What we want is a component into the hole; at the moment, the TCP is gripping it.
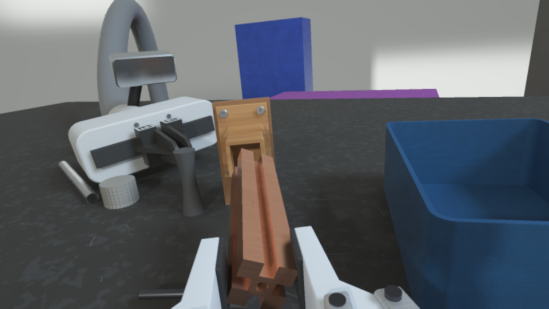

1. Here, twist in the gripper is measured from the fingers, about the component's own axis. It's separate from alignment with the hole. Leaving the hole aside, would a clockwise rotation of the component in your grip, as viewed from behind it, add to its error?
Yes

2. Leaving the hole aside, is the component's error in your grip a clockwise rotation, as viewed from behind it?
Yes

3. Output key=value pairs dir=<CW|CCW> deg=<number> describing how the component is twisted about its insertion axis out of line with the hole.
dir=CW deg=24

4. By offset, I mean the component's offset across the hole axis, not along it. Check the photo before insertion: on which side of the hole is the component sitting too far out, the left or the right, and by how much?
The right, 3 mm

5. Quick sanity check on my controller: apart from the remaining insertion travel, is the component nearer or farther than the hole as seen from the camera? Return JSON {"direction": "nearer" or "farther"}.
{"direction": "nearer"}

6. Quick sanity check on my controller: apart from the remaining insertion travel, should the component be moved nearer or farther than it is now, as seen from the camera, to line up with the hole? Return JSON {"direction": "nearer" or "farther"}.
{"direction": "farther"}

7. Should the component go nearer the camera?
No

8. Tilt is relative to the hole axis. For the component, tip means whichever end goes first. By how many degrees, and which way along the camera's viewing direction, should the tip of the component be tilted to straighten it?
6° away from the camera

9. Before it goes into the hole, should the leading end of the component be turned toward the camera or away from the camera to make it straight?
away
